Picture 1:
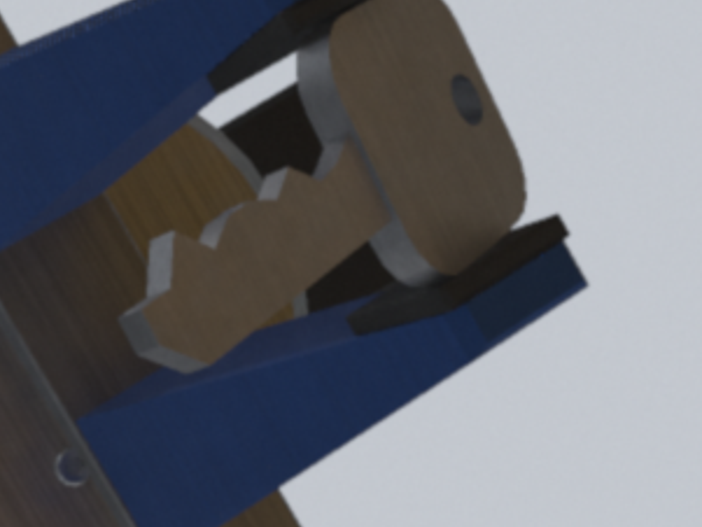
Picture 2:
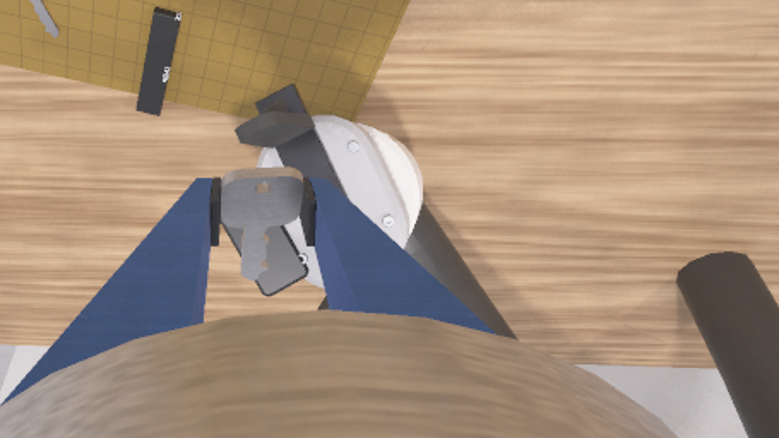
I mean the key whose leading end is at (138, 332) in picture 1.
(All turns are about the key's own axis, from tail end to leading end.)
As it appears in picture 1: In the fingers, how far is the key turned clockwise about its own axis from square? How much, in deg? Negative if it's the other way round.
5
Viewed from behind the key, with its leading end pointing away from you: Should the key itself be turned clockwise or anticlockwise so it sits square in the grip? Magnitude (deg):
5° clockwise
